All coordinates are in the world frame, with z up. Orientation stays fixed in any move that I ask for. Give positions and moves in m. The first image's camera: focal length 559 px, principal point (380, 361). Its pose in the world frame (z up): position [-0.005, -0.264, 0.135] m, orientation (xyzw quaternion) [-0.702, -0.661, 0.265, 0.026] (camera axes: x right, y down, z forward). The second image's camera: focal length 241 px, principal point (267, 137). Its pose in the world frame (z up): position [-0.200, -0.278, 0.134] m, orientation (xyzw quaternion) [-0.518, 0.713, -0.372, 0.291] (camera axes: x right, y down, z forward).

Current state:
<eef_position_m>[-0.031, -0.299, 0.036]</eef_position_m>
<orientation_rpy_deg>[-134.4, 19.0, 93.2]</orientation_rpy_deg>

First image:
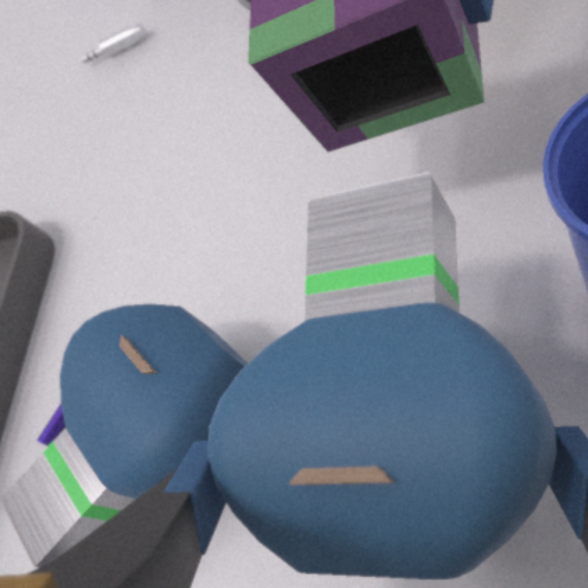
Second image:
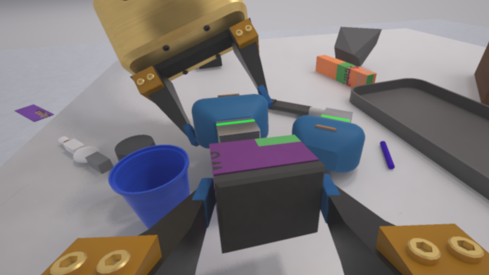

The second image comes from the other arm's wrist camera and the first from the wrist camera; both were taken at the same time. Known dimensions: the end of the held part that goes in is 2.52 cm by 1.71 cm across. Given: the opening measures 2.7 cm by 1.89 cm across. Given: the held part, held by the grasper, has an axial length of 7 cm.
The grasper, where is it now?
[-0.031, -0.299, 0.036]
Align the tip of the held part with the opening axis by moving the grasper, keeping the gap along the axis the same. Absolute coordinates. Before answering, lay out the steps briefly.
Now at [-0.031, -0.299, 0.036]
Move by [0.000, -0.002, 0.000]
x: -0.031 + 0.000 = -0.031
y: -0.299 - 0.002 = -0.301
z: 0.036 + 0.000 = 0.036
Answer: [-0.031, -0.301, 0.036]
